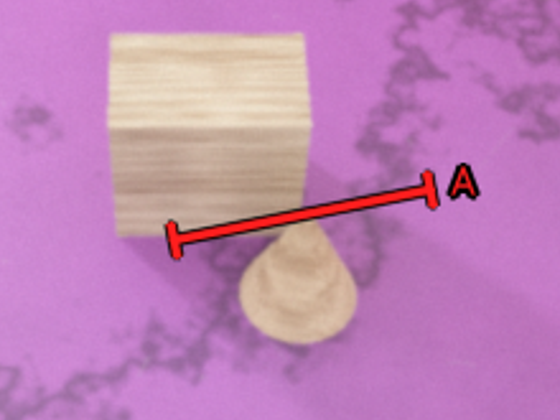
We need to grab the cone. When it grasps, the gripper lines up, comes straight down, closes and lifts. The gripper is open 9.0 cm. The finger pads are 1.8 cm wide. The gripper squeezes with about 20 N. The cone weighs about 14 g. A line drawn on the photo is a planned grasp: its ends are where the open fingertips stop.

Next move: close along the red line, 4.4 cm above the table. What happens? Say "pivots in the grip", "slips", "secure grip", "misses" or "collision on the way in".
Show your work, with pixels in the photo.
Open fingertips: (174, 240) and (430, 189)
Way in: clear.
The fingers overlap it by 0.3 cm from their tips.
Width at the pads: 0.4 cm
Once gripped, the pads press on it about 25° from head-on.
Weight: about 14 g
Center of mass: (300, 274), 0.0 cm horizontally from the middle of where it's gripped
The pads can hold that.
Answer: secure grip
